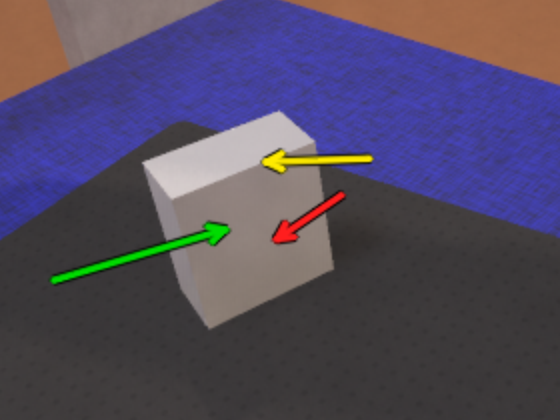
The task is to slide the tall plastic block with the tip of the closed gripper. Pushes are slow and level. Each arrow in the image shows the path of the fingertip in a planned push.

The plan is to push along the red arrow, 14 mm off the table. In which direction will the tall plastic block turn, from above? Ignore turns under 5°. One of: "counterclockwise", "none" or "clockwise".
none

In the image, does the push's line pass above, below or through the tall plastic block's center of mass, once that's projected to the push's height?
Through it

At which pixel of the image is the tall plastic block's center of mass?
[244, 219]

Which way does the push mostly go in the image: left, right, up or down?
left

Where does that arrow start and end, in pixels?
From [341, 195] to [276, 239]
